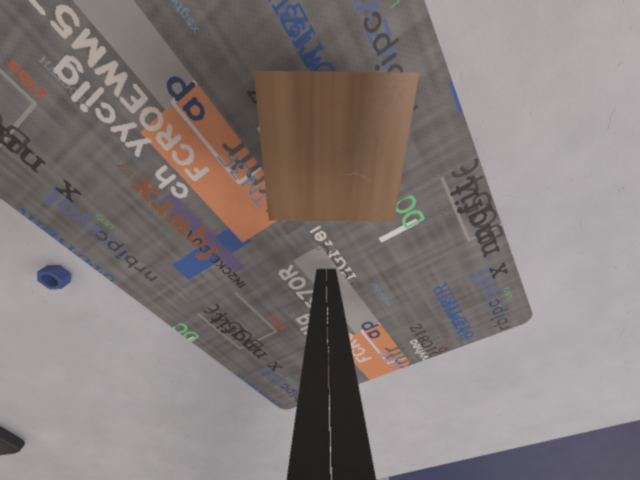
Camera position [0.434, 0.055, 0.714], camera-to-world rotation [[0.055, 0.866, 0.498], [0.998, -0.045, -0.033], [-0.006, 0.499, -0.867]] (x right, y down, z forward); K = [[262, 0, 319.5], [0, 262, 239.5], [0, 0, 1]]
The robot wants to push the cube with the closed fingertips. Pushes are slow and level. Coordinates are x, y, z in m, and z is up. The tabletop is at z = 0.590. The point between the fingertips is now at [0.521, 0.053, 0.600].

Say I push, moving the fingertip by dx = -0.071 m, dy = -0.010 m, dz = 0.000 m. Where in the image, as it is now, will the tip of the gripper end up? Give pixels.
[294, 136]

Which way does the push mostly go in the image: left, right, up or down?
up

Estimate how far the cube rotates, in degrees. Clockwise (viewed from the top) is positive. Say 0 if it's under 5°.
26
